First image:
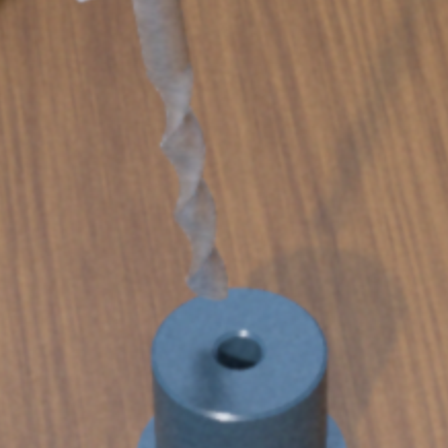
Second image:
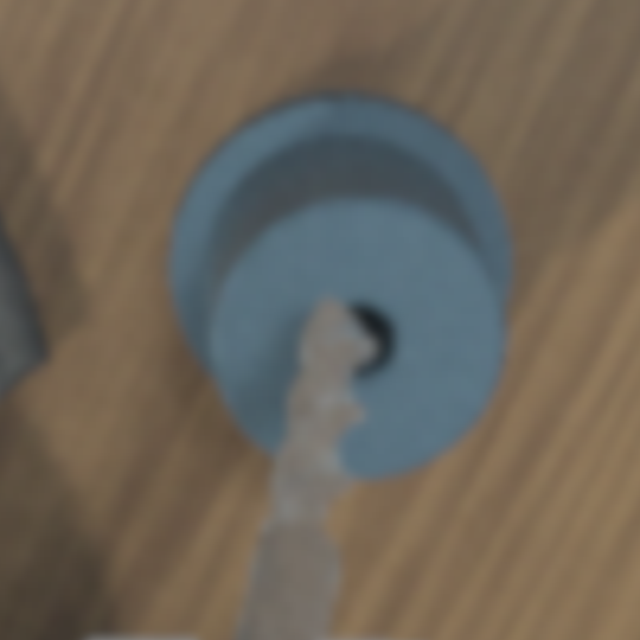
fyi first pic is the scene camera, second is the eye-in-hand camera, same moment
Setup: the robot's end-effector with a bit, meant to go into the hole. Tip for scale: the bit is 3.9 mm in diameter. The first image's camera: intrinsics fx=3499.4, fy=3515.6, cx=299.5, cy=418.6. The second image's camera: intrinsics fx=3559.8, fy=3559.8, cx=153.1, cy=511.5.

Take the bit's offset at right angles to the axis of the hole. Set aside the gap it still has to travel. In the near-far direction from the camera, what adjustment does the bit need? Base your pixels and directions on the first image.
Move it nearer the camera.
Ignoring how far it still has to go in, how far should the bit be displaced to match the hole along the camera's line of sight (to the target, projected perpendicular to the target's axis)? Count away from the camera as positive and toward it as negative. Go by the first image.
-1.6 mm
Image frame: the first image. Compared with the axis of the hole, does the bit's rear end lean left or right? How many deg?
Left, 5°
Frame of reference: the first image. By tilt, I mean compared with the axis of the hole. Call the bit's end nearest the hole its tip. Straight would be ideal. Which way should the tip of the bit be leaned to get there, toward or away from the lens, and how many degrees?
Toward the lens, 6°
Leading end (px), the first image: (208, 290)
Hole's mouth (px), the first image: (239, 350)
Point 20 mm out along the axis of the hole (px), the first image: (236, 201)
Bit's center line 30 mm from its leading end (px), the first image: (171, 82)
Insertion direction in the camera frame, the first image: [0.00, 0.65, 0.76]
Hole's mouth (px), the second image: (360, 343)
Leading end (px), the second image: (342, 329)
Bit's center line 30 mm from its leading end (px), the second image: (301, 535)
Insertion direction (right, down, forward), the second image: [-0.02, -0.33, 0.94]
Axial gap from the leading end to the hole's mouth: 0.66 cm
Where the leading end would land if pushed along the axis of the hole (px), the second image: (334, 295)
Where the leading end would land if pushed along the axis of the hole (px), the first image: (210, 338)
